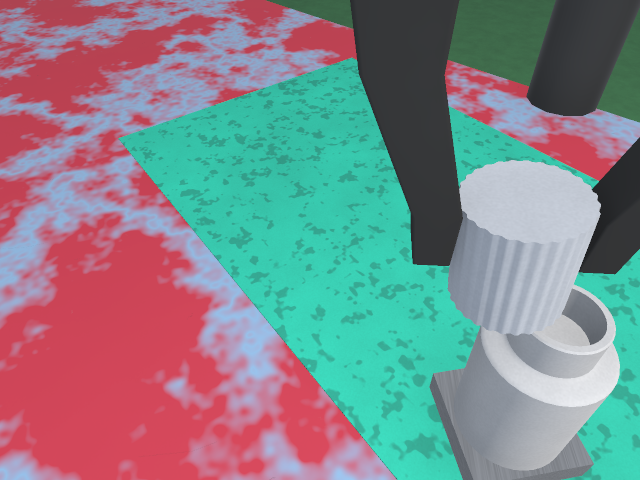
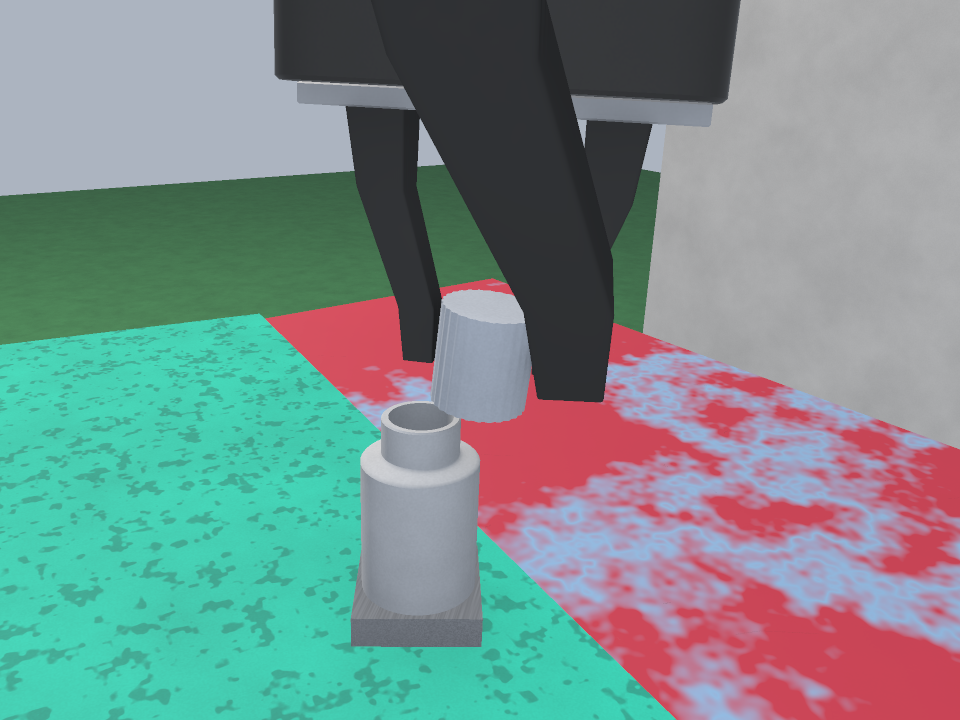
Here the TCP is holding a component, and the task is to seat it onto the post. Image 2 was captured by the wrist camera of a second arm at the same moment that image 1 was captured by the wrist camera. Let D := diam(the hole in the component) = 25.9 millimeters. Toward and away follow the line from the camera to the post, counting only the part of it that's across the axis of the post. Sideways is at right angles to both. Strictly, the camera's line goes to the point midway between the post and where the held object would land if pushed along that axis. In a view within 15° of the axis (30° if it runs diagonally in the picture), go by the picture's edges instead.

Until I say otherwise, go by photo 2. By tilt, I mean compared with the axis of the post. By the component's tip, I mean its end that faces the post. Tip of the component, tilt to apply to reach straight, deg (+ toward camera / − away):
2°
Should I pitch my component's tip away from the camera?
No.
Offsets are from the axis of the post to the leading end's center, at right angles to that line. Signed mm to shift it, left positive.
17.6 mm
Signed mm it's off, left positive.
-17.6 mm
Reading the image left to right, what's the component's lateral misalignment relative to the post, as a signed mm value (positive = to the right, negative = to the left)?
+17.6 mm
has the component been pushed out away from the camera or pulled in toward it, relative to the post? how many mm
pulled in toward the camera, 4.9 mm
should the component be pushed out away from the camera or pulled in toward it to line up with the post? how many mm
pushed out away from the camera, 4.9 mm
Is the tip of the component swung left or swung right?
It's swung left.
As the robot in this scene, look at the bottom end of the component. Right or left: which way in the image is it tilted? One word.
left
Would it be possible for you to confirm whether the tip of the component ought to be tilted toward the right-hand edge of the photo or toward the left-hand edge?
It ought to be tilted toward the right-hand edge.
